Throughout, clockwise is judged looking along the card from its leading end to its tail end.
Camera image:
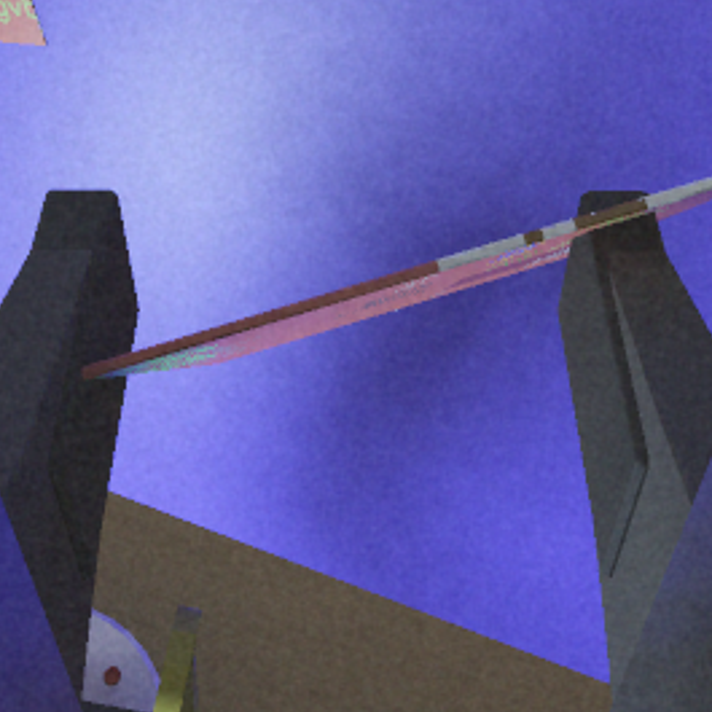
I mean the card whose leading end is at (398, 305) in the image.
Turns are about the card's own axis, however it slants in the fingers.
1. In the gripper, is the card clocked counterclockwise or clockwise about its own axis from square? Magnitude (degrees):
Clockwise, 17 deg
